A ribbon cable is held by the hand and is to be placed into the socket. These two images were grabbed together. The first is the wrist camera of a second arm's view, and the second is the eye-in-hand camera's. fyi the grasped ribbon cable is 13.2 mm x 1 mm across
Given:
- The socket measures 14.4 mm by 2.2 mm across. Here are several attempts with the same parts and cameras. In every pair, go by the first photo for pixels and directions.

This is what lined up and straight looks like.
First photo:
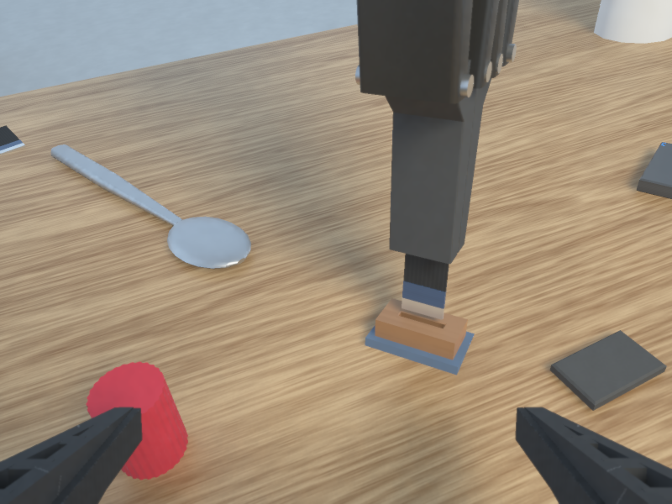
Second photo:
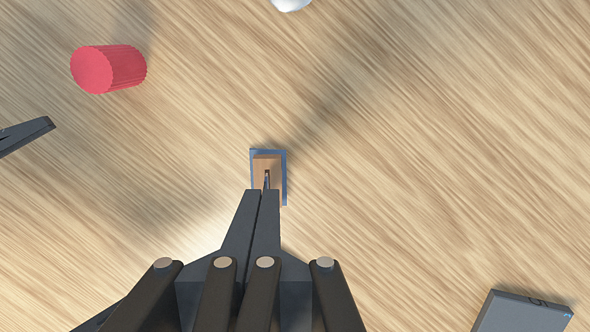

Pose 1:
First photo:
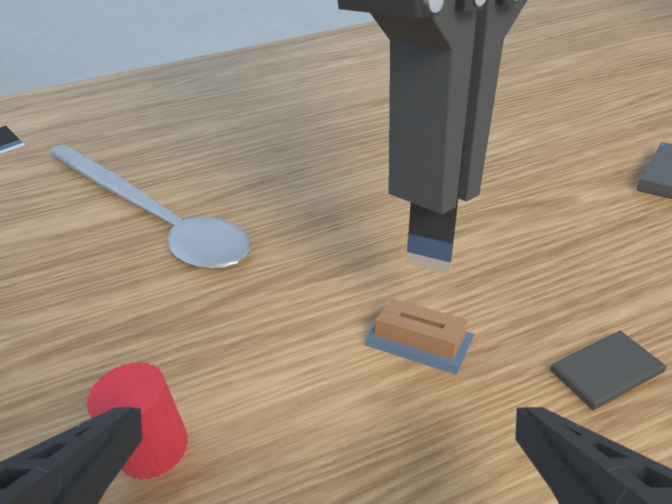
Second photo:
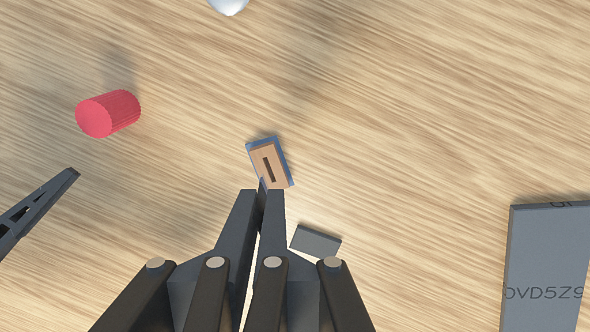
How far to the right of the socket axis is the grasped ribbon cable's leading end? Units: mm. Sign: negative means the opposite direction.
0.5
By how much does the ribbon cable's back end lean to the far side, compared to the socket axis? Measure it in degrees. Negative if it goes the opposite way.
0
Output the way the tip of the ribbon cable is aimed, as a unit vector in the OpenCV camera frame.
[0.00, 0.87, 0.49]
